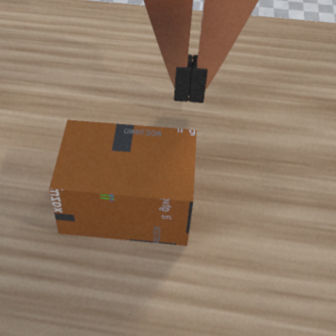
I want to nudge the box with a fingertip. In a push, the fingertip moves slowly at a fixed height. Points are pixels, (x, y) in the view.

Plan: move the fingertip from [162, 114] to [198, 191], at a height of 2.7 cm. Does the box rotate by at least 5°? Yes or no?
Yes
